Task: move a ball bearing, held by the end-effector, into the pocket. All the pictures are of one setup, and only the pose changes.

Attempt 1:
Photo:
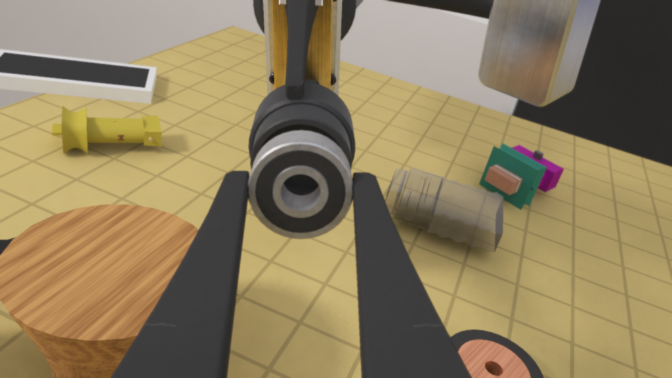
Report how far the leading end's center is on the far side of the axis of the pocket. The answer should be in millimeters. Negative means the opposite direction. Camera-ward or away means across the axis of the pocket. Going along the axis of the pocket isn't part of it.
-6
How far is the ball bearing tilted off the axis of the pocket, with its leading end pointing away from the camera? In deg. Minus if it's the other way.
6
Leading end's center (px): (301, 178)
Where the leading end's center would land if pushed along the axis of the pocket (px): (303, 144)
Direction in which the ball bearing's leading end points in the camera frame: [-0.03, -0.39, 0.92]

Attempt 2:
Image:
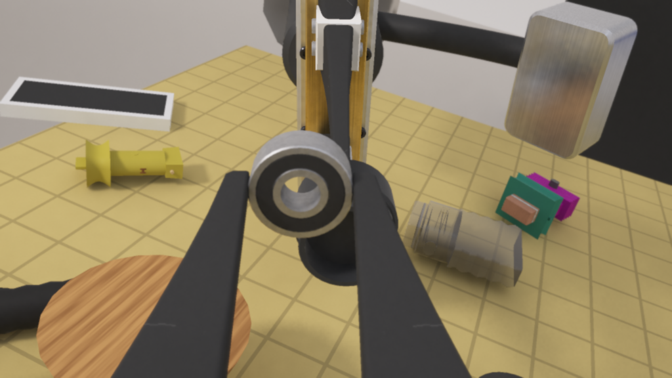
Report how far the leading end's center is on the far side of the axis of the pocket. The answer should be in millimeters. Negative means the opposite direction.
-26
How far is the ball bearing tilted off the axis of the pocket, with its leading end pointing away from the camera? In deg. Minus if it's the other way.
0
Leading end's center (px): (301, 176)
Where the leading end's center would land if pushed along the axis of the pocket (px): (303, 156)
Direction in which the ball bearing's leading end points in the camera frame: [-0.03, -0.48, 0.88]

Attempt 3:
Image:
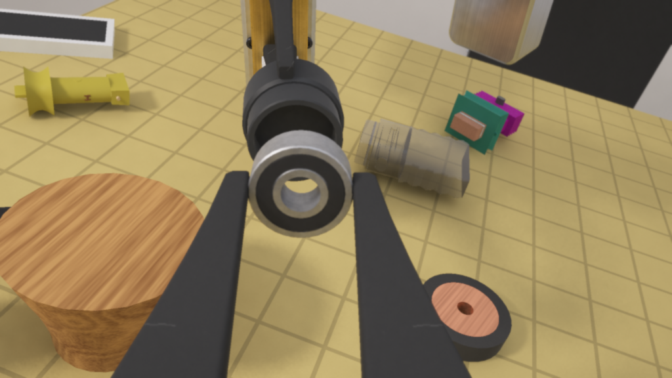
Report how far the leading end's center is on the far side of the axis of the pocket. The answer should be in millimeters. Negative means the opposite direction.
-7
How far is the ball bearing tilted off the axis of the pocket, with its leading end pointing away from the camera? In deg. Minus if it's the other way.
7
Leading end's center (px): (301, 176)
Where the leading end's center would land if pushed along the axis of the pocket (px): (295, 118)
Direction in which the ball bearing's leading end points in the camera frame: [-0.03, -0.48, 0.88]

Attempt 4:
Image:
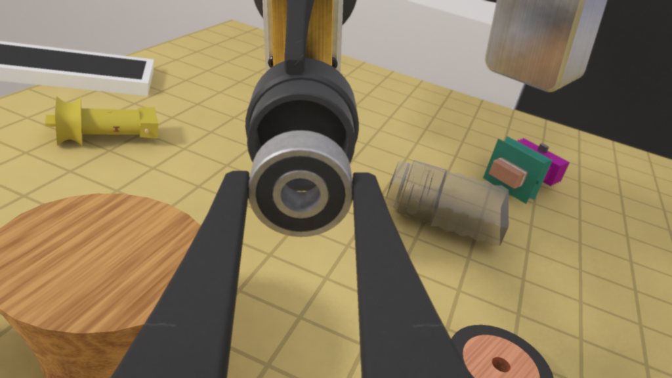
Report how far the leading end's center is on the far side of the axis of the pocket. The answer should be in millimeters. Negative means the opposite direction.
2
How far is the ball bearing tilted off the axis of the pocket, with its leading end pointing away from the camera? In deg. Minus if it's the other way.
-3
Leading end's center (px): (301, 175)
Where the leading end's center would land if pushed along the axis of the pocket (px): (302, 152)
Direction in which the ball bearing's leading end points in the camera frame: [-0.03, -0.53, 0.85]

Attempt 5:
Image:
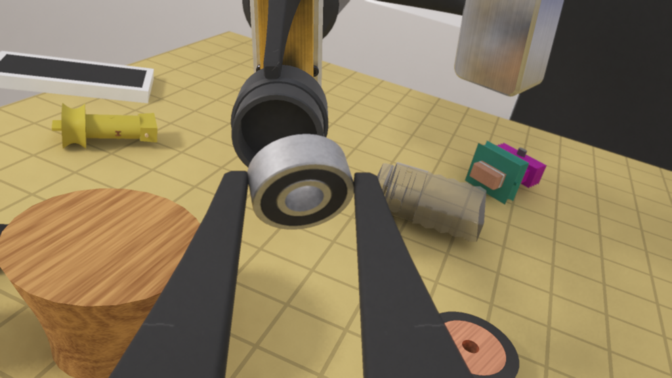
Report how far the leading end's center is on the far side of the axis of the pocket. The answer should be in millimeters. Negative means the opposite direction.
-7
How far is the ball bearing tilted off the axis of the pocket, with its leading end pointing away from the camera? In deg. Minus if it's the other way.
-21
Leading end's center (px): (297, 170)
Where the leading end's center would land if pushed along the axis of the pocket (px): (301, 116)
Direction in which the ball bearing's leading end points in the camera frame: [-0.23, -0.75, 0.62]

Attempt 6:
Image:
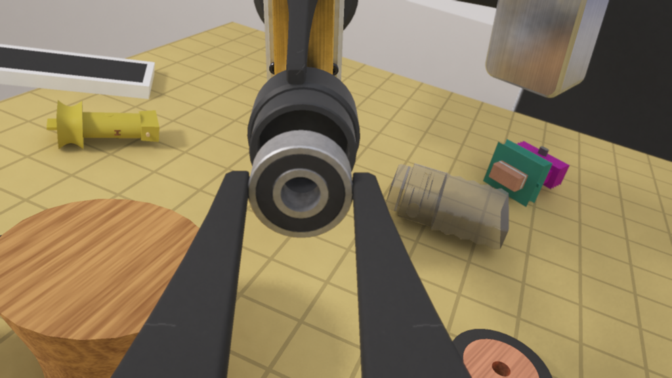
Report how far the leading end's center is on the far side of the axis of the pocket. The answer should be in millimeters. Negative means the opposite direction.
0
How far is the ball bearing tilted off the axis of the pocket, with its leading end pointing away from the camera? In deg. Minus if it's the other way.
0
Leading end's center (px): (301, 176)
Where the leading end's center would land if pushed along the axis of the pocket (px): (302, 153)
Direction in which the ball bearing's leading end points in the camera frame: [-0.03, -0.48, 0.88]

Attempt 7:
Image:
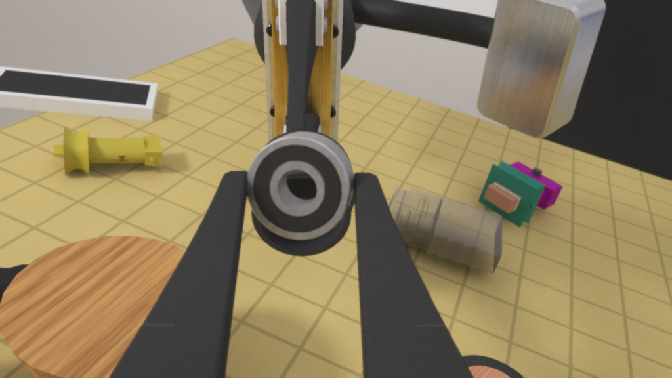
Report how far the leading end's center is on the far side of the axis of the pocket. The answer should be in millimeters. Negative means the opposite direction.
-18
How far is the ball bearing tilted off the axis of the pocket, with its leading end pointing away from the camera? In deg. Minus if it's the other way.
15
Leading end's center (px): (305, 181)
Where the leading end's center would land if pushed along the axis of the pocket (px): (306, 154)
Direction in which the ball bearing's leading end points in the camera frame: [0.15, -0.22, 0.96]

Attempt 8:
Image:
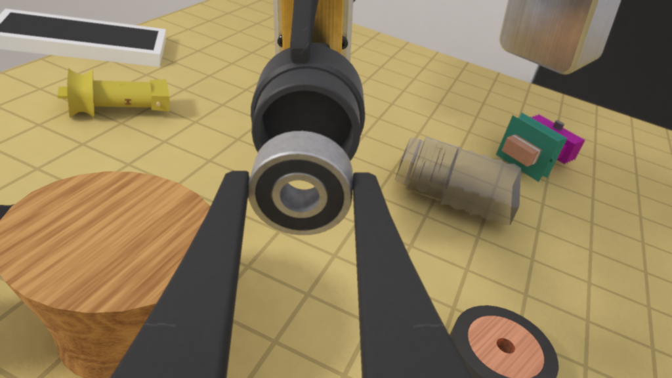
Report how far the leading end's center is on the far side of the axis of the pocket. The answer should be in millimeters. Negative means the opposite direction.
3
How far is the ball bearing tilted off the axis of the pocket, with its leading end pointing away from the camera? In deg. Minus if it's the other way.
-5
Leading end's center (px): (303, 174)
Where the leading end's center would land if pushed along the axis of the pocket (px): (305, 147)
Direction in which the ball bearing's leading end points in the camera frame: [0.04, -0.59, 0.80]
